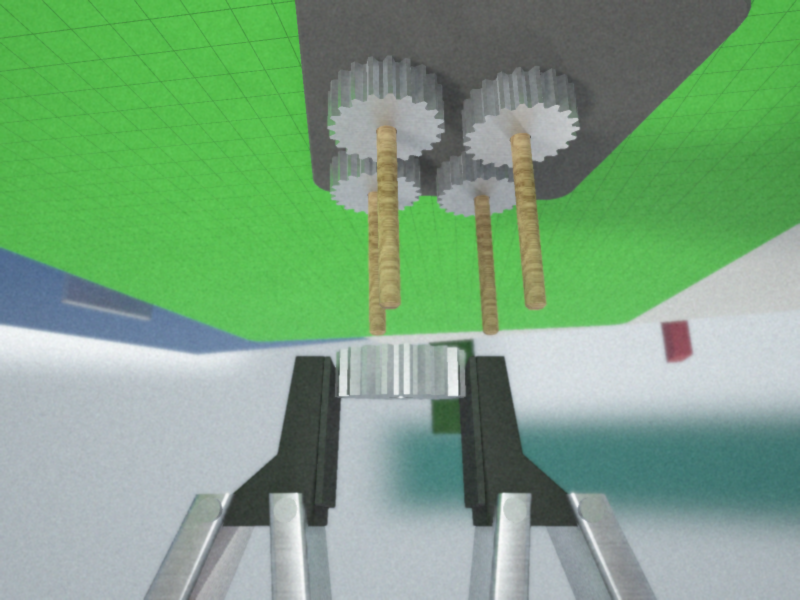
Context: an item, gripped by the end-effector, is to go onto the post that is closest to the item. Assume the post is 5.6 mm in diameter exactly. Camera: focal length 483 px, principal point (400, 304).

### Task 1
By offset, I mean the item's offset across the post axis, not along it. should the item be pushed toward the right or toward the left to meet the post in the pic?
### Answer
toward the left

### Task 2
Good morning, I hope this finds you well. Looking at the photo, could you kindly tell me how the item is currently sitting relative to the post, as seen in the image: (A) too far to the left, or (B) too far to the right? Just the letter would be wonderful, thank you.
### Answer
B

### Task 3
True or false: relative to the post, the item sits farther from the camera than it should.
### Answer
True
